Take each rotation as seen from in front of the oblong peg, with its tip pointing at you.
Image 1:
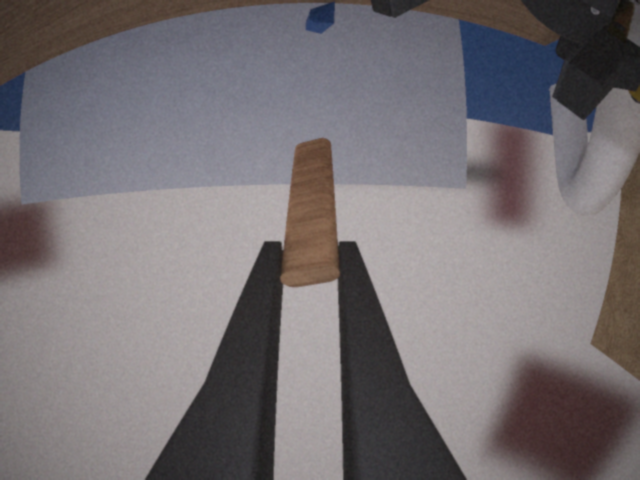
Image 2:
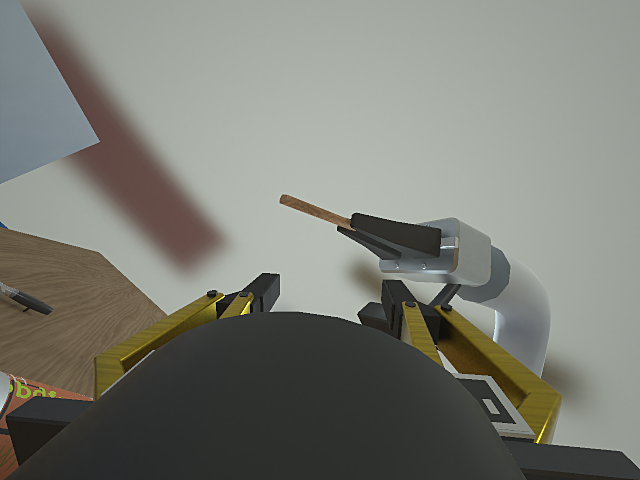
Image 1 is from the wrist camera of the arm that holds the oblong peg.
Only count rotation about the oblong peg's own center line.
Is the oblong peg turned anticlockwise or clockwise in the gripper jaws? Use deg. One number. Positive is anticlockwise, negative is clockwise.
-16

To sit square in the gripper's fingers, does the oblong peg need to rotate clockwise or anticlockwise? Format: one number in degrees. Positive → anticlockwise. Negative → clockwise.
+16
